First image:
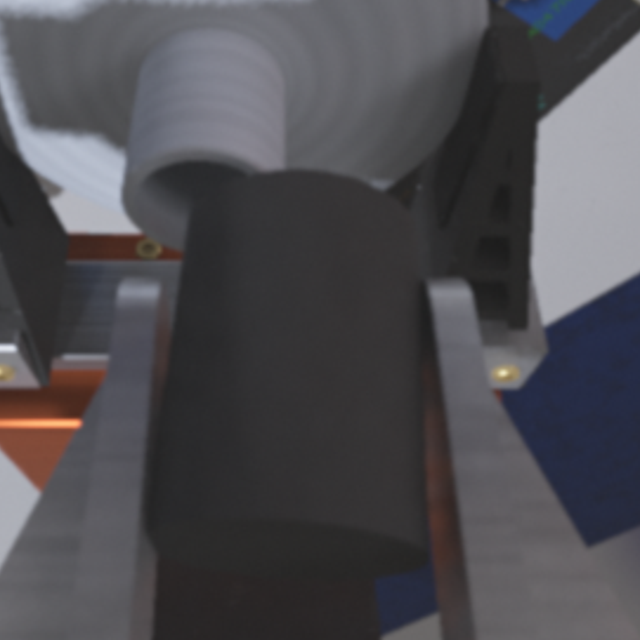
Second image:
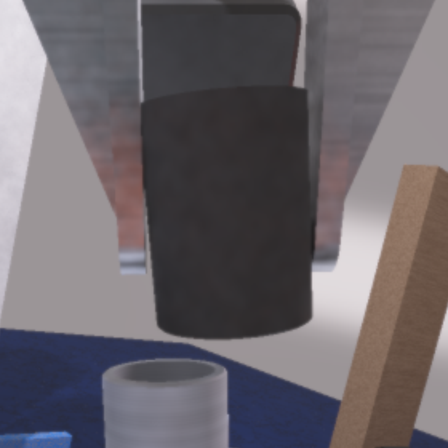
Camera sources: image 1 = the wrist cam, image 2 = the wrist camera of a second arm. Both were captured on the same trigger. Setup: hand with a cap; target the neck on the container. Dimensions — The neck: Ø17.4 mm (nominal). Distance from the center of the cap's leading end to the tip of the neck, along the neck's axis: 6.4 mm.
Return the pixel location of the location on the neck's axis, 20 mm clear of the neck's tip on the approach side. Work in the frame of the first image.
(189, 374)
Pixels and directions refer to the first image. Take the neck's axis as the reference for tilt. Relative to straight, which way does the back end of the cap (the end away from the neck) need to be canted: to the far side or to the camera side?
Camera side
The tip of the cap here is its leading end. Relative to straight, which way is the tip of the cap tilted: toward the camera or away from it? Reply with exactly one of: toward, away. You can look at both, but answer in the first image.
toward
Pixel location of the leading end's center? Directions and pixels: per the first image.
(301, 236)
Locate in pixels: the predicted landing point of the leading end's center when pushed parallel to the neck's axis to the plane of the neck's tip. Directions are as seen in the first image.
(300, 187)
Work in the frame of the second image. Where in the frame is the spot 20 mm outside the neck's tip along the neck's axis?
(160, 224)
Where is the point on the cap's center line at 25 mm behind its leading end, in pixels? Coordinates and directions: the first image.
(287, 495)
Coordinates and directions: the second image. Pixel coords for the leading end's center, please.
(234, 319)
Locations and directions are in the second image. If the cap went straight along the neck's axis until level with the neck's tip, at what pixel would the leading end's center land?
(234, 363)
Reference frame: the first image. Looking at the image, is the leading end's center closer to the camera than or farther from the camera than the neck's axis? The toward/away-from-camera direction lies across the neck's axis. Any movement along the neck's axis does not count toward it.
closer
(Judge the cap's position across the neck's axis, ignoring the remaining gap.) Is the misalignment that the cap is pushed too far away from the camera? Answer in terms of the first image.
No
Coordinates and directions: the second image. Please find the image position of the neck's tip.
(164, 370)
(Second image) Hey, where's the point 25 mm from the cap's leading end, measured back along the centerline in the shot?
(223, 136)
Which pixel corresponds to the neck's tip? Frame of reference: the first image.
(202, 206)
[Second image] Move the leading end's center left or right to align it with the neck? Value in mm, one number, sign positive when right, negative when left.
-10.0
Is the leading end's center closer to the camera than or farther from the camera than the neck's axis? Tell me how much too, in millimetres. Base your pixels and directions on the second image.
farther, 3.7 mm
